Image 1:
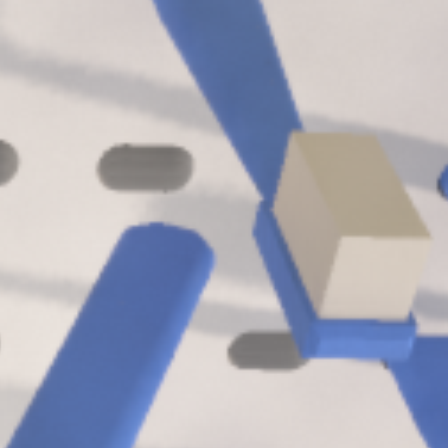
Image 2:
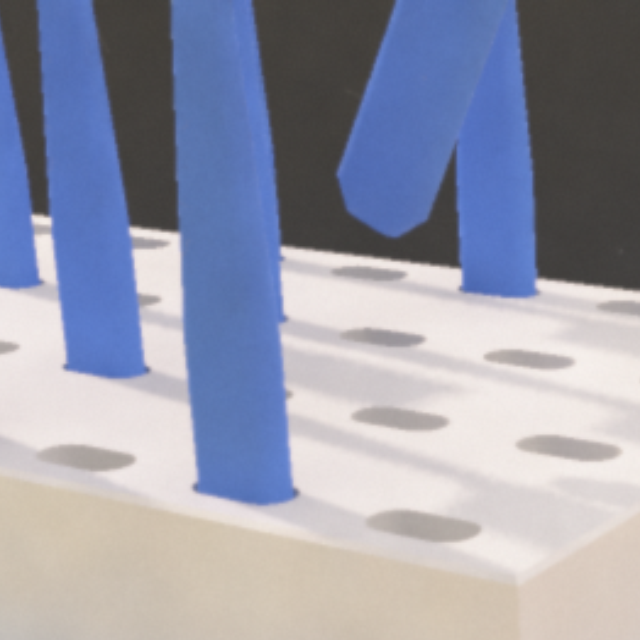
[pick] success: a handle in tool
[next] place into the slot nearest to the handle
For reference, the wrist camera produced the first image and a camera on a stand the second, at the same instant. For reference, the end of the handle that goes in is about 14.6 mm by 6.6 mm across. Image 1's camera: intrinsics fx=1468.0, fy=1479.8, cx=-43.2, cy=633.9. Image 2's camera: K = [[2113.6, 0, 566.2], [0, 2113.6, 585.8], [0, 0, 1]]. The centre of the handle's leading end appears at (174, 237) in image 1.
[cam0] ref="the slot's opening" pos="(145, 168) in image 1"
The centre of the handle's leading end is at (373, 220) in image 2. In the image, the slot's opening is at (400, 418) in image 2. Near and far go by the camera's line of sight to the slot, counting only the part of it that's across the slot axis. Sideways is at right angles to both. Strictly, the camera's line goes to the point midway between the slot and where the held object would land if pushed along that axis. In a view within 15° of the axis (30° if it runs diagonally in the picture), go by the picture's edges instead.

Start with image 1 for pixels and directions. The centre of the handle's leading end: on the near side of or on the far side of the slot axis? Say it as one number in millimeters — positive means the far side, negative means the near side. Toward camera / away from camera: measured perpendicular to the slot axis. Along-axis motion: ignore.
-5.2
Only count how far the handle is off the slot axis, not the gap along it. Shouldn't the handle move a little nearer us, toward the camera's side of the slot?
No
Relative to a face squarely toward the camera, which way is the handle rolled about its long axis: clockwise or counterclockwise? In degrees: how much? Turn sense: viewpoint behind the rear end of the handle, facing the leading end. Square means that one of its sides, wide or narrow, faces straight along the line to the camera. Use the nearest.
Counterclockwise, 15 degrees
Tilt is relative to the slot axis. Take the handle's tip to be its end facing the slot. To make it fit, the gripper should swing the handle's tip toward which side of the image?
Left
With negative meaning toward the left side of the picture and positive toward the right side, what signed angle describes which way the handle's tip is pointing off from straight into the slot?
+24°
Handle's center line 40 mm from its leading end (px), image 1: (94, 398)
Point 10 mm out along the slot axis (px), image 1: (155, 199)
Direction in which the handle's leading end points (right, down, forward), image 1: [0.35, -0.69, 0.63]
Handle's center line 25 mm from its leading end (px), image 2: (432, 56)
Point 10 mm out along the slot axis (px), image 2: (396, 352)
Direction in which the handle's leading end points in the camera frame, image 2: [-0.36, 0.79, 0.50]
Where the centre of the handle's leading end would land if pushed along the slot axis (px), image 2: (386, 429)
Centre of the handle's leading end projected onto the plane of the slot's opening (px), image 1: (142, 139)
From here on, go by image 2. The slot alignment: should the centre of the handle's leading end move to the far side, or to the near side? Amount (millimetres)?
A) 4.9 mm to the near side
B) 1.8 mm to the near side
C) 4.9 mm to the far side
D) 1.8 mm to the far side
C
